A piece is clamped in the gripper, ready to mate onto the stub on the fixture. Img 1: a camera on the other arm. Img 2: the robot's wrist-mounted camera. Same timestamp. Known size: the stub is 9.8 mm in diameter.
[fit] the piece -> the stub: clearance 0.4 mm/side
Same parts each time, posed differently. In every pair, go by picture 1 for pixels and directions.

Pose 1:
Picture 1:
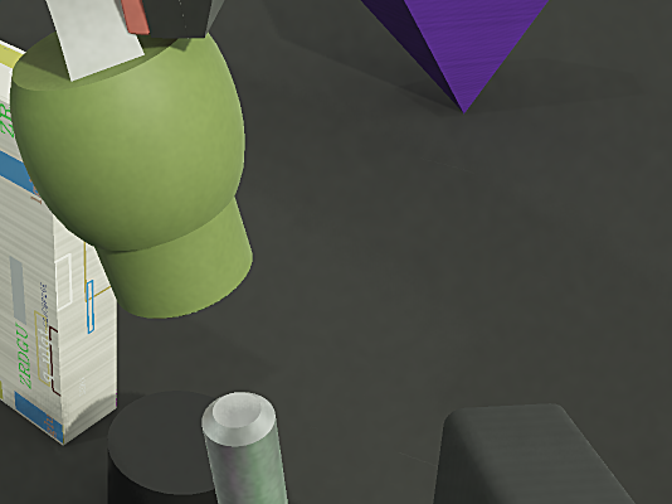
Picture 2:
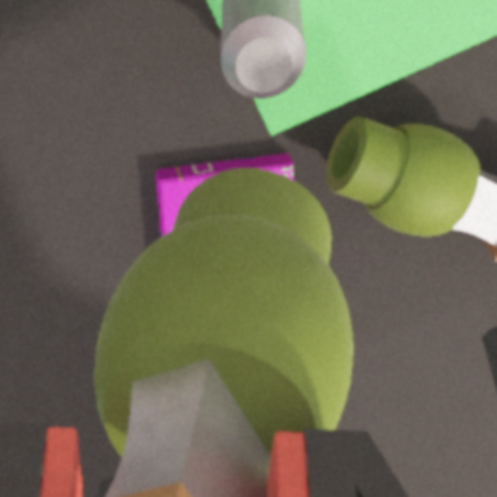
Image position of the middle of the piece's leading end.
(183, 274)

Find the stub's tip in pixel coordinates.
(236, 409)

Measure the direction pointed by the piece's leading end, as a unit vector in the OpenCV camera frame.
[0.29, 0.78, 0.56]

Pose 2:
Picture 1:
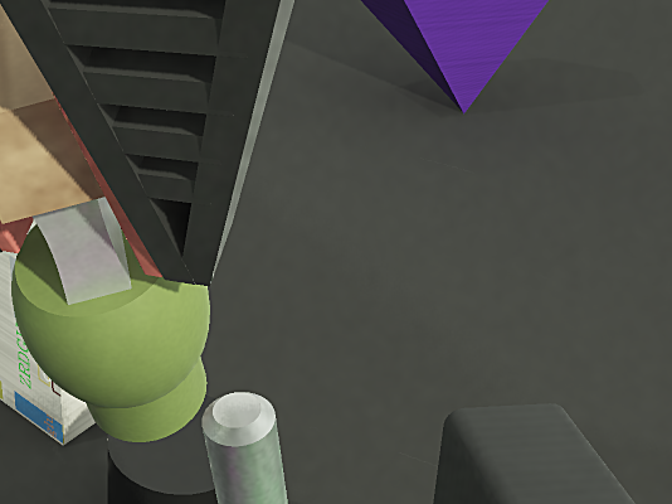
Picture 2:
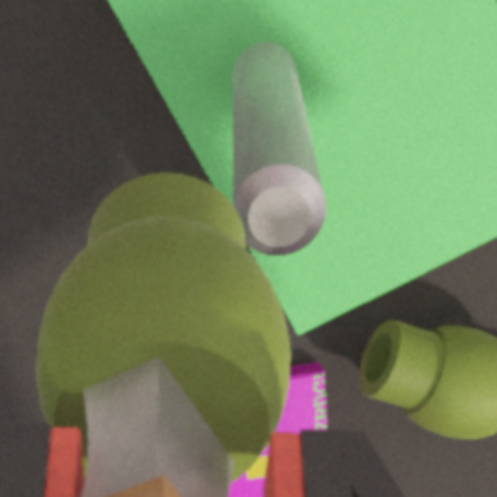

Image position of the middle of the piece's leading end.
(147, 390)

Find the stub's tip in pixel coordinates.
(236, 409)

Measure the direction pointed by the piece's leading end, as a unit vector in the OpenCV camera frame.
[0.19, 0.62, 0.76]
